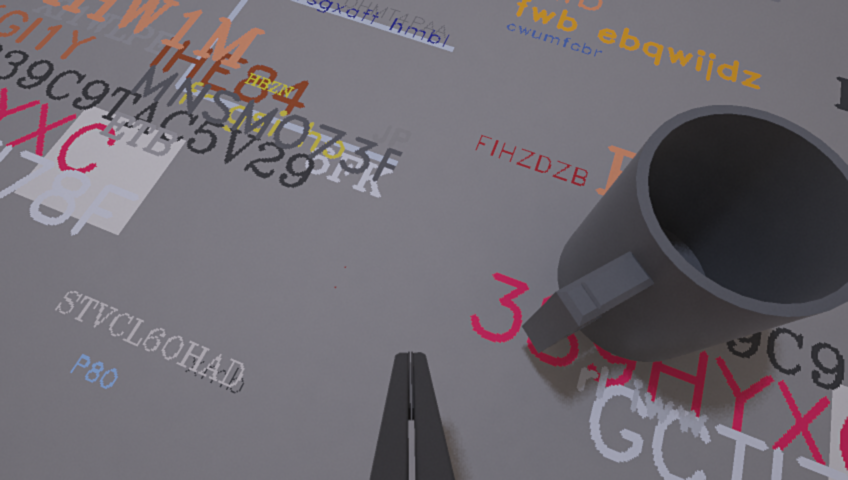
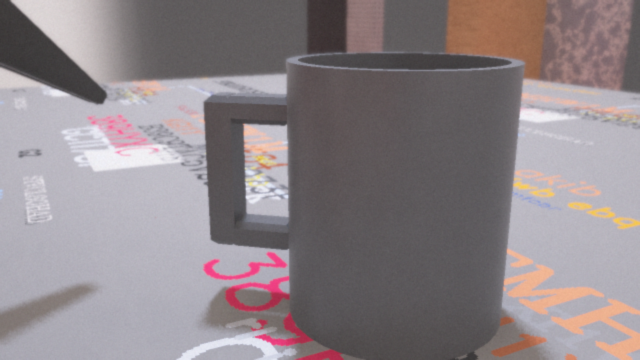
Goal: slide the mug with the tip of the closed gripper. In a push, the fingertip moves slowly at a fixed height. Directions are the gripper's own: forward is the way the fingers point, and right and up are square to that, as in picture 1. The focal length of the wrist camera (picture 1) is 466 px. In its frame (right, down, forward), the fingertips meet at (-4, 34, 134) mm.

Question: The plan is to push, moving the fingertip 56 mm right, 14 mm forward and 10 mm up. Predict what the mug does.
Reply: It slides along with almost no turn.
